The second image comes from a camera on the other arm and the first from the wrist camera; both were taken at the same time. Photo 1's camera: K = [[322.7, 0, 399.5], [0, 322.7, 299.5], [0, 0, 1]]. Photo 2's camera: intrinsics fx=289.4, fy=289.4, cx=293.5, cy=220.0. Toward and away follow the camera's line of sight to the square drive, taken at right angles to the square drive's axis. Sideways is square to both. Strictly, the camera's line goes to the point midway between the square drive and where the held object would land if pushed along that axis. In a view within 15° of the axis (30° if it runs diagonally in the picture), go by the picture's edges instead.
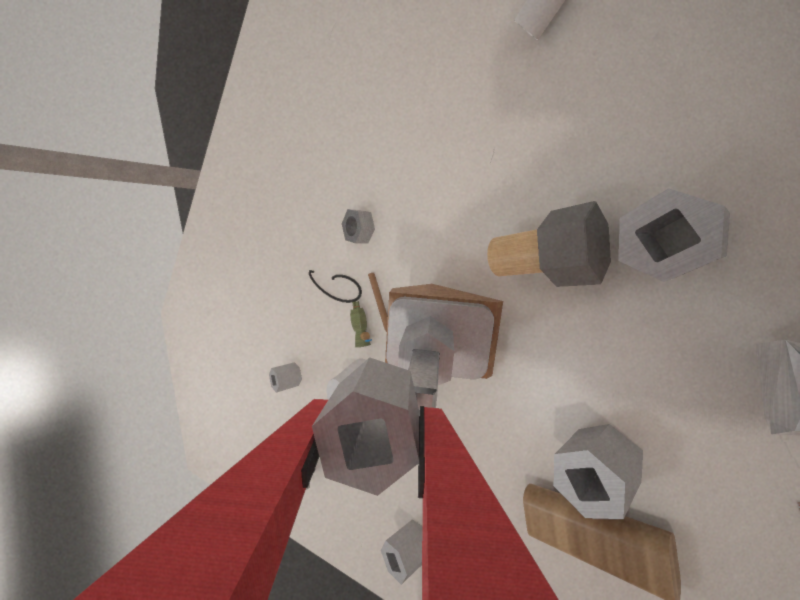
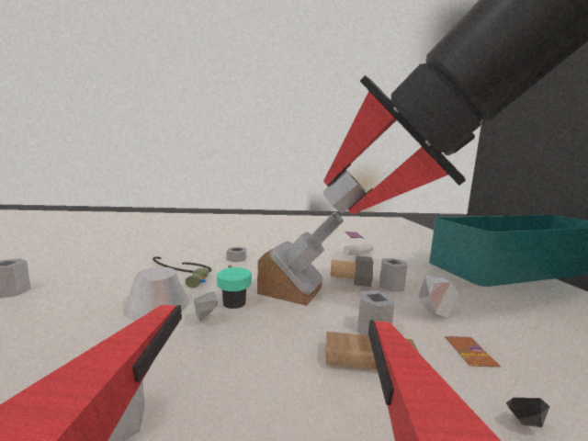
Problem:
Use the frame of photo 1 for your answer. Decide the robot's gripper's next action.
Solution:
Tilt the grasped hex adapter's tail end 3° left and 7° to the far side, pivoting on its leading end. Roll it 16° clockwise, as seen from its tail end. Shift the grasped hex adapter 1.48 cm right and 0.13 cm to the far side. Then guide it straight on.
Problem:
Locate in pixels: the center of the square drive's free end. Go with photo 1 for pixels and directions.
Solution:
(419, 404)
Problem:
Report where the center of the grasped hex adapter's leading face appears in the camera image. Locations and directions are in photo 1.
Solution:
(378, 397)
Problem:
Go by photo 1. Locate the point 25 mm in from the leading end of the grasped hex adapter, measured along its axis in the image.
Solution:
(368, 435)
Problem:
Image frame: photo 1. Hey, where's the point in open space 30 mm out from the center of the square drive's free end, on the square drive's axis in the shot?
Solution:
(410, 462)
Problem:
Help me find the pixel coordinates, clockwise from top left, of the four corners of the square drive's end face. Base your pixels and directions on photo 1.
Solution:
(405, 390), (434, 393), (432, 419), (404, 415)
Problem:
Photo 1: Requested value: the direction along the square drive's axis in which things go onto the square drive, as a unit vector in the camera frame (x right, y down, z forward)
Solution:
[0.14, -0.23, 0.96]
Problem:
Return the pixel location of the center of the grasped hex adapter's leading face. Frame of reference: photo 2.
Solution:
(332, 202)
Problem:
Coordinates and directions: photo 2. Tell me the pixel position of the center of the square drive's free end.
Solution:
(338, 216)
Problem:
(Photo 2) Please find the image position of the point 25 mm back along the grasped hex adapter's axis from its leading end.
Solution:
(352, 184)
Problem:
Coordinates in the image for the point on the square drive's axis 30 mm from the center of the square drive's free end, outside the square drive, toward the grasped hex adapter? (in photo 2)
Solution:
(361, 194)
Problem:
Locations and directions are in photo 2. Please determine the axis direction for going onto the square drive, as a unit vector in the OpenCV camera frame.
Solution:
[-0.62, 0.68, 0.40]
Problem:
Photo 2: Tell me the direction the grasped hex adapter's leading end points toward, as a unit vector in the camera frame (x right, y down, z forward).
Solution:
[-0.70, 0.64, 0.31]
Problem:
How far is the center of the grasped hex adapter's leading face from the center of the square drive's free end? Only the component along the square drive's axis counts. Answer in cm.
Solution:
0.48 cm
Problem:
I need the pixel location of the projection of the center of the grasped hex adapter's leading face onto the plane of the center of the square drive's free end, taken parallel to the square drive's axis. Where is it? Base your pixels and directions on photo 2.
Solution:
(329, 205)
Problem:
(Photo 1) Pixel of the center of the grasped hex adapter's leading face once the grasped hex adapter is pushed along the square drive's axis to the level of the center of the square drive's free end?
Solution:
(381, 390)
